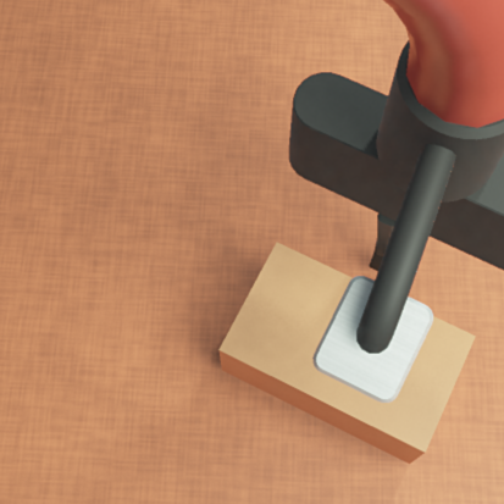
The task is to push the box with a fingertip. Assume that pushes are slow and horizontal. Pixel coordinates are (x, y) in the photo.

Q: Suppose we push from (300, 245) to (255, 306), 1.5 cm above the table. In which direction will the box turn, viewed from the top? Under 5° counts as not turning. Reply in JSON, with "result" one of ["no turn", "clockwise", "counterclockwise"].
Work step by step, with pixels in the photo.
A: In the photo, it goes mostly down.
The center of mass is at (343, 353). Projected to the push's height, it's at (342, 357).
The push's line passes left of the center of mass.
Pushing down, left of the center of mass, turns it counterclockwise.
Answer: {"result": "counterclockwise"}
